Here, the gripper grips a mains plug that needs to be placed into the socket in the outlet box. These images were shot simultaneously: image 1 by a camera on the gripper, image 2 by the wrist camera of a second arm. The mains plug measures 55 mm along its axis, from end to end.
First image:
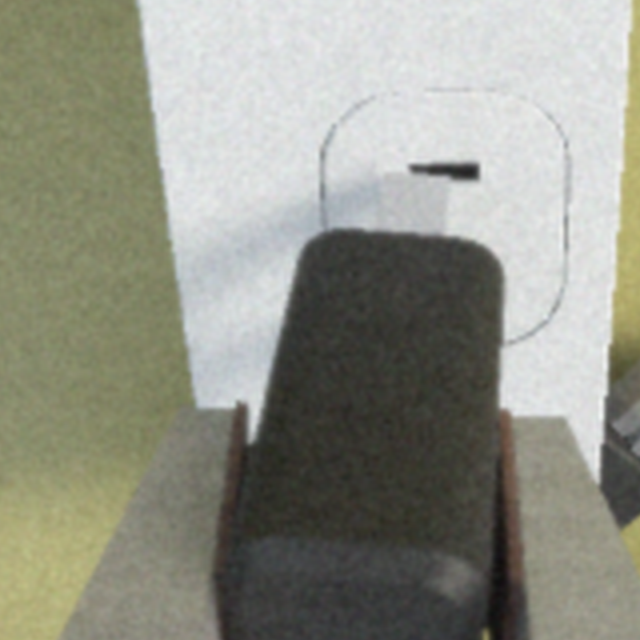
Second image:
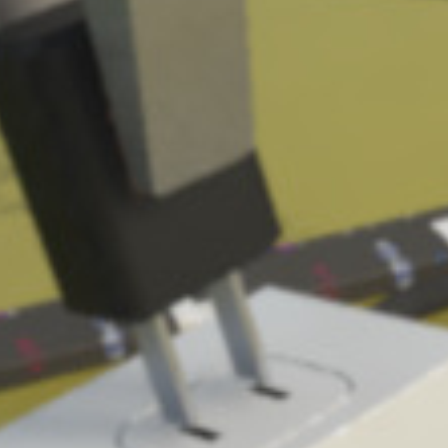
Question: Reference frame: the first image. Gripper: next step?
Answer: Tilt the mains plug's back end 5° right and 4° closer to the camera, pivoting on its tip. Turn it 4° counterclockwise, as seen from its back end. Shift the mains plug 3 mm right. Then slide it straight in.
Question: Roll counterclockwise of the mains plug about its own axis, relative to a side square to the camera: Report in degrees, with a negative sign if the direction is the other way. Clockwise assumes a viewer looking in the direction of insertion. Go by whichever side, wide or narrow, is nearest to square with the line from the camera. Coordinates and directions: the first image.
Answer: 4
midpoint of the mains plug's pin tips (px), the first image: [415, 232]
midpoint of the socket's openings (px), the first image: [445, 228]
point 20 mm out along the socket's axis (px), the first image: [451, 346]
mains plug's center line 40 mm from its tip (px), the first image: [373, 531]
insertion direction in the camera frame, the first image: [0.01, -0.64, 0.77]
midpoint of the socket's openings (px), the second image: [235, 411]
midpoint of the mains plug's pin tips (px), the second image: [219, 401]
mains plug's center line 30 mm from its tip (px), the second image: [149, 196]
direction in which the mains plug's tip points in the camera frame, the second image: [0.25, 0.88, 0.40]
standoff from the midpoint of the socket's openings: 1 mm
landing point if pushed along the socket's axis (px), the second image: [220, 407]
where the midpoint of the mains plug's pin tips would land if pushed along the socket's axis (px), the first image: [415, 227]
